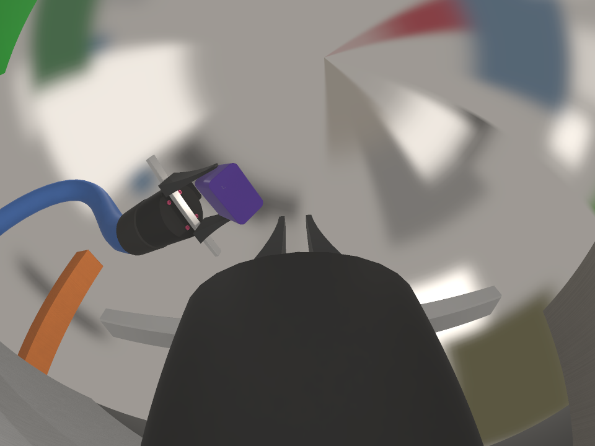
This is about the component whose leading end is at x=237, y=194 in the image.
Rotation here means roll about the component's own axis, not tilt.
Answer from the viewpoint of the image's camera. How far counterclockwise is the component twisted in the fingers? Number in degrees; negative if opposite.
+5.7
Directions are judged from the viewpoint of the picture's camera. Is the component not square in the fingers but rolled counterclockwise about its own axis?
Yes
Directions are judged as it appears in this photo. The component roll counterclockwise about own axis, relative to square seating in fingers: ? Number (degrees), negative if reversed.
+5.7
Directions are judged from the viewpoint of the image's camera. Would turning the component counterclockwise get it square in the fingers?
No
